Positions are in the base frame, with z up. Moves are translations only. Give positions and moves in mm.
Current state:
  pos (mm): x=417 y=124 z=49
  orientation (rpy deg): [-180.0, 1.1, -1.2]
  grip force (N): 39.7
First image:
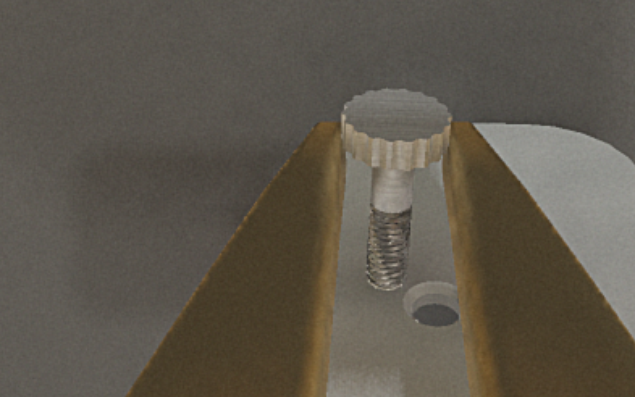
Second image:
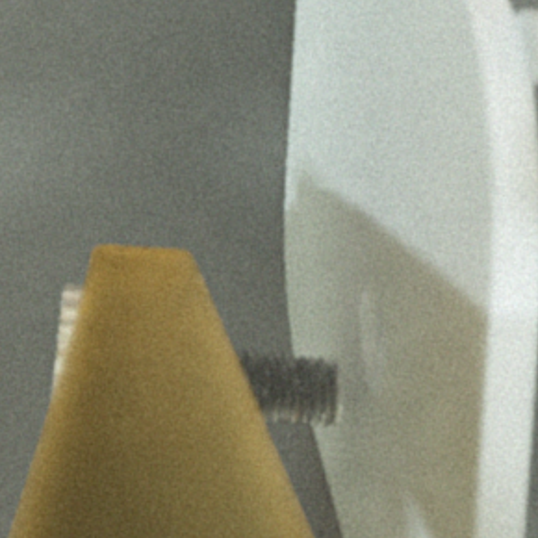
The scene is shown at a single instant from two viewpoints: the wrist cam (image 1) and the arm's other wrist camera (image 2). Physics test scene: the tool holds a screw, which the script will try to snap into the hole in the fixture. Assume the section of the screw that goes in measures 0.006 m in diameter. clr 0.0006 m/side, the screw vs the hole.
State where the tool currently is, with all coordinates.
x=417 y=124 z=49
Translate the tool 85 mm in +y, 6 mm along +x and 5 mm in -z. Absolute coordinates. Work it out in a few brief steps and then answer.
Now at x=417 y=124 z=49
Move by x=6 y=85 z=-5
x: 417 + 6 = 423
y: 124 + 85 = 209
z: 49 - 5 = 44
So: x=423 y=209 z=44
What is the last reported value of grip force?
39.7 N
